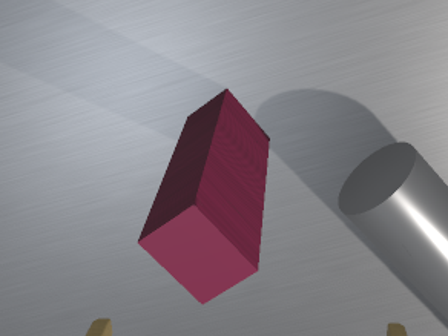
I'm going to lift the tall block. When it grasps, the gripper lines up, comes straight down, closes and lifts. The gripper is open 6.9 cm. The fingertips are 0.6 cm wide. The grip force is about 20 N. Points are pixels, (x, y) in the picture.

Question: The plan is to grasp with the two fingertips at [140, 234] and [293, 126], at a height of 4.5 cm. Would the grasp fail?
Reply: No
